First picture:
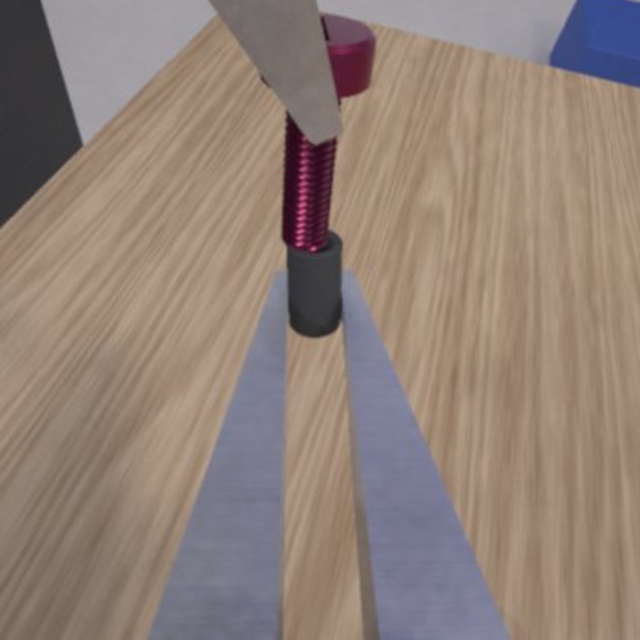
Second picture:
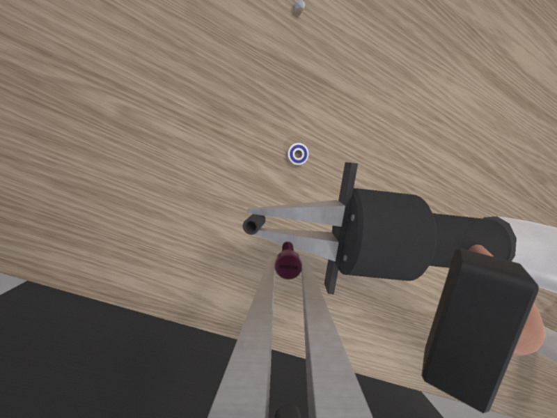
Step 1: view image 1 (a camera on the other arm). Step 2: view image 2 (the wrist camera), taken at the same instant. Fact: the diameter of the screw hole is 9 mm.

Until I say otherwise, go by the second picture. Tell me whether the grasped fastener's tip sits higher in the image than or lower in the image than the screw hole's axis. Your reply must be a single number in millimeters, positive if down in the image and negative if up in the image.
6.1
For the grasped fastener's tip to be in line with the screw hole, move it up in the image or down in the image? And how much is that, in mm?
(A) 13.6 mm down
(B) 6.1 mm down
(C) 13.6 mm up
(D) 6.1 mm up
D
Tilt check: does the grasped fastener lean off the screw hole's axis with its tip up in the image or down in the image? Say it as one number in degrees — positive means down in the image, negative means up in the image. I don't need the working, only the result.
3
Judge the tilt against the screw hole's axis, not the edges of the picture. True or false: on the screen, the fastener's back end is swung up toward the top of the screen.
True
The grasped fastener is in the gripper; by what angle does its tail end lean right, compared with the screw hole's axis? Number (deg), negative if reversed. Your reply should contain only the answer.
8
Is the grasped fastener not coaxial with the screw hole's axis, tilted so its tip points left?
Yes
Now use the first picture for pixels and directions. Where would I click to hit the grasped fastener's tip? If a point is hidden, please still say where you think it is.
(304, 237)
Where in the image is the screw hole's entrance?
(314, 240)
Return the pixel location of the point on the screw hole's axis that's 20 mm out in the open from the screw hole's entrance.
(313, 165)
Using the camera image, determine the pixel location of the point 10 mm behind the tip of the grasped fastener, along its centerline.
(307, 187)
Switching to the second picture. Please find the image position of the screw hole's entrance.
(250, 226)
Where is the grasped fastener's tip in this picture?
(287, 246)
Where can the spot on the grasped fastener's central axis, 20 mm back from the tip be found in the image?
(288, 257)
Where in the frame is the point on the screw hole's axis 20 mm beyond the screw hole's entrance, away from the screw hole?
(242, 234)
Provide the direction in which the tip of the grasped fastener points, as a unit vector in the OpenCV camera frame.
[0.03, -0.16, 0.99]
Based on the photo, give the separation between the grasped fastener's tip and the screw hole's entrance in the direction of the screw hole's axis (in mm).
21.6
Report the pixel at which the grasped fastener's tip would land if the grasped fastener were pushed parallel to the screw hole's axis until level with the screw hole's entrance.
(291, 236)
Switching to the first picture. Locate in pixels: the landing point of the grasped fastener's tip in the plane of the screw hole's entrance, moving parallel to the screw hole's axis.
(305, 337)
